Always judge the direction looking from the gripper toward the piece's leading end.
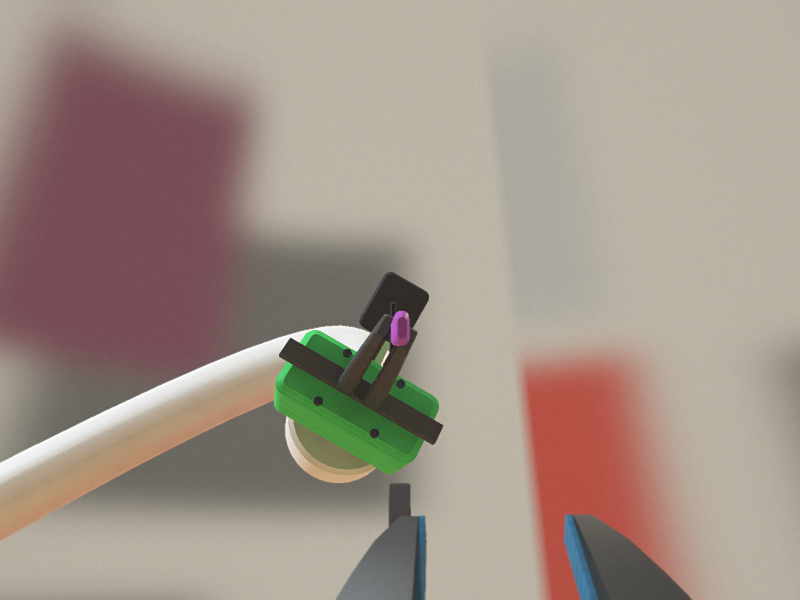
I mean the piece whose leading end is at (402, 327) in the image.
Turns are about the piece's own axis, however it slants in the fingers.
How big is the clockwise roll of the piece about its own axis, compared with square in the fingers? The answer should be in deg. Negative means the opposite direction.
29.6

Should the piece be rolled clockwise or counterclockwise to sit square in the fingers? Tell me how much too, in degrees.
Counterclockwise, 29.6°
